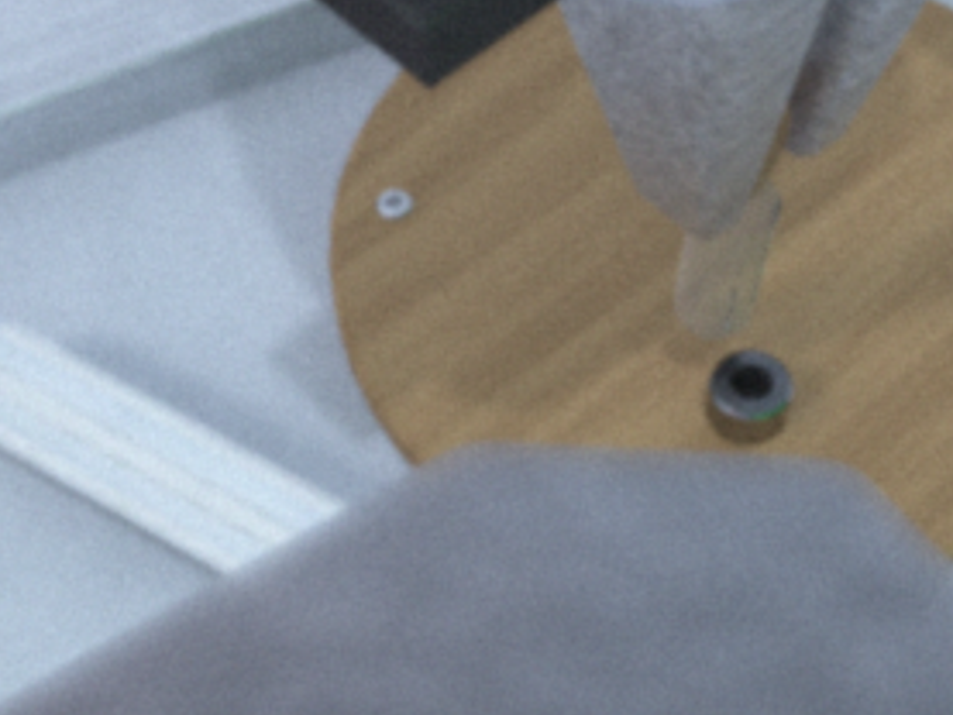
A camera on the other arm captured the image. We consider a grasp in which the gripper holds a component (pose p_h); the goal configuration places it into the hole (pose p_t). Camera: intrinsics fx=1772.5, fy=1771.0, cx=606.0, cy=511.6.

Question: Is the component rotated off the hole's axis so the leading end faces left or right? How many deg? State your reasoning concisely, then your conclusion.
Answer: Leading end at (707, 328)
10 mm back along its center line: (719, 278)
If it were straight, that would be at (714, 275)
The difference has a component of 5.0 px right
At about 9.21 px/mm, that's 5.0 / 9.21 = 0.5 mm
Its top leans asin(0.5 / 10) = 3° that way, so its leading end points left
=> Left, 3°
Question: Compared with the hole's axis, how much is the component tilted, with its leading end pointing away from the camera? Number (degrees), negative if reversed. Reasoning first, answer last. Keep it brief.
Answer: If it were straight, the component would be seen about 36° from end-on
It's seen about 34° from end-on
Its top leans 36 - 34 = 2° closer to the camera, so its leading end points farther from the camera
=> 2
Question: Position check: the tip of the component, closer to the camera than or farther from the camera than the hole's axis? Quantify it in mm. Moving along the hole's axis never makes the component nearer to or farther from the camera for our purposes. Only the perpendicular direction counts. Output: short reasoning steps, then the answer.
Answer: Leading end at (707, 328), hole at (751, 382)
Gap along the axis ≈ 0.3 mm
Pushed straight in, it lands at (707, 330)
Its miss has a component of 45.2 px farther from the camera
Scale that way ≈ 7.3 px/mm
Offset = 45.2 / 7.3 = 6.2 mm
=> Farther, 6.2 mm
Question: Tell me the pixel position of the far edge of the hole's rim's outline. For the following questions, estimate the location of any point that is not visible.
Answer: (754, 364)
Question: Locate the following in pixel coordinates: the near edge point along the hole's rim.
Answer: (748, 400)
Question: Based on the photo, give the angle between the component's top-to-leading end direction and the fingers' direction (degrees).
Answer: 4°
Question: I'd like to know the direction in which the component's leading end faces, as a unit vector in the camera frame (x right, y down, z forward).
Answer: [-0.08, 0.45, 0.89]
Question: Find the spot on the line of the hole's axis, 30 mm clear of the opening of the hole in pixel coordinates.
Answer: (782, 211)
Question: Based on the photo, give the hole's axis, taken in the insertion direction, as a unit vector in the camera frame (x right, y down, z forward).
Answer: [-0.03, 0.49, 0.87]
